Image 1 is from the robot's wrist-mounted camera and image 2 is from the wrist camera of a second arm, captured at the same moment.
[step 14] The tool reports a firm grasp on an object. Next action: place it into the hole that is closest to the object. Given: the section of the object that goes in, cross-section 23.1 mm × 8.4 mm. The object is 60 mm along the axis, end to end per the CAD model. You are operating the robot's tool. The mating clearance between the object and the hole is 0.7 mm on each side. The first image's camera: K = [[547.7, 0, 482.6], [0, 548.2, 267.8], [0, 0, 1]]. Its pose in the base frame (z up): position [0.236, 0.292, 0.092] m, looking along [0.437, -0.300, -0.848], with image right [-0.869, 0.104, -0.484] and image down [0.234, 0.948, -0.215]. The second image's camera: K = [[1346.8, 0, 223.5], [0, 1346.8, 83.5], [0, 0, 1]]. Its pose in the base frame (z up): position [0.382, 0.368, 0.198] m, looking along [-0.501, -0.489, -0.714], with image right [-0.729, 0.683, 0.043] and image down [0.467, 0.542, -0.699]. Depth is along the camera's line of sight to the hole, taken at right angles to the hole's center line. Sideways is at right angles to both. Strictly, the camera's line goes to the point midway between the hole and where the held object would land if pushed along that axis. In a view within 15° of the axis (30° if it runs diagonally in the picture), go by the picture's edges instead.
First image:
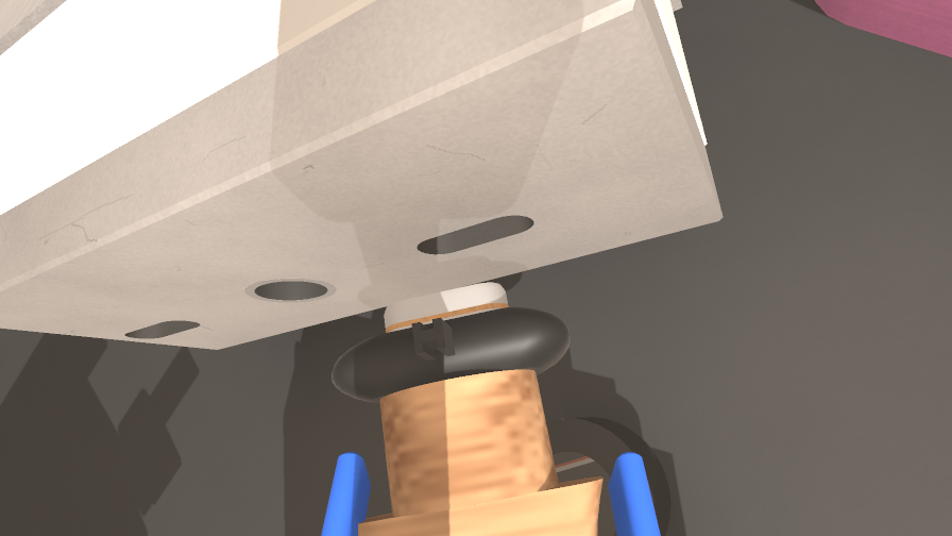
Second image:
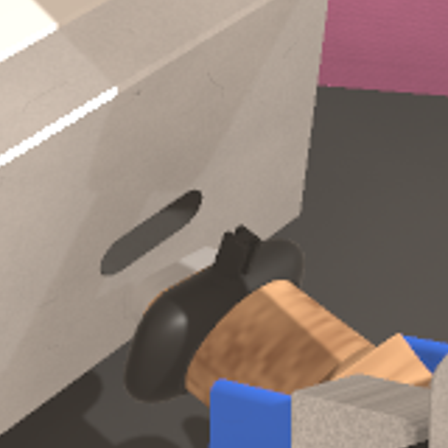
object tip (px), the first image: (443, 297)
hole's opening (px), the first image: (473, 236)
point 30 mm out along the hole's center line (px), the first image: (490, 394)
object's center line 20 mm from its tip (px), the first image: (460, 406)
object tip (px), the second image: (170, 279)
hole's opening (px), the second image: (152, 232)
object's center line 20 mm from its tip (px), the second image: (256, 348)
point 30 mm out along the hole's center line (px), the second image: (268, 337)
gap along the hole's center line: 1.15 cm
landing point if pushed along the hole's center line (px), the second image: (126, 239)
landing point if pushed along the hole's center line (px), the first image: (438, 240)

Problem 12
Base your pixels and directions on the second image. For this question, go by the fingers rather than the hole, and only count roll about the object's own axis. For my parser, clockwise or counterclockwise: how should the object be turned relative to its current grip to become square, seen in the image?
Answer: clockwise

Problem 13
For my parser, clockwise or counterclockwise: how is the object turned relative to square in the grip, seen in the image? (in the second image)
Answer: counterclockwise

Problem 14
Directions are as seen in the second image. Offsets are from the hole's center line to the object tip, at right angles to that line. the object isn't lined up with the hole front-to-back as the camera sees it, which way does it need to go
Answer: back, away from the camera

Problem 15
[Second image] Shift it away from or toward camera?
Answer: Away

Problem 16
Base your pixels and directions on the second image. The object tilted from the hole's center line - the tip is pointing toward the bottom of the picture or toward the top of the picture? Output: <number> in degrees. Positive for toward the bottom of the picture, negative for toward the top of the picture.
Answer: 4

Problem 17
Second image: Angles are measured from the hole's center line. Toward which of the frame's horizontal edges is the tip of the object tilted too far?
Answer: Toward the bottom edge

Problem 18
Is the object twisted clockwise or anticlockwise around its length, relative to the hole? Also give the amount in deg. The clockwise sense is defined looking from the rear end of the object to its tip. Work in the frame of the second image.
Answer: 20° clockwise

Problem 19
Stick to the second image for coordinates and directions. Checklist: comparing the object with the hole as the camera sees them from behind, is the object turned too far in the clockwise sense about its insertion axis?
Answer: Yes

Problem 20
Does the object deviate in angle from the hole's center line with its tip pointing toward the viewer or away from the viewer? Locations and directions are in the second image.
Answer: toward

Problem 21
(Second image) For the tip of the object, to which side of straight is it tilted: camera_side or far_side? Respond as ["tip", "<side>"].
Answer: ["tip", "camera_side"]

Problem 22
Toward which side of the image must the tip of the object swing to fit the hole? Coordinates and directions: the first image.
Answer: Right
